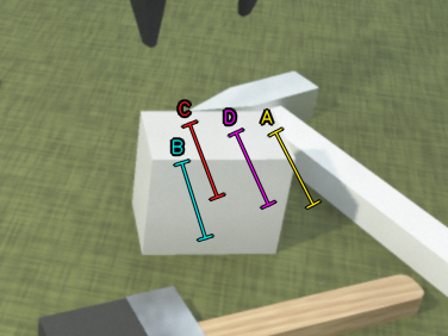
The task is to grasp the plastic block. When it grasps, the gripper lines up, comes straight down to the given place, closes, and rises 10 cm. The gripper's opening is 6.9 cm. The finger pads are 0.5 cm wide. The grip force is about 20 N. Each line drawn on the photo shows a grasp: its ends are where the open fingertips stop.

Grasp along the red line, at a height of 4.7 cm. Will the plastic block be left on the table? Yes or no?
No
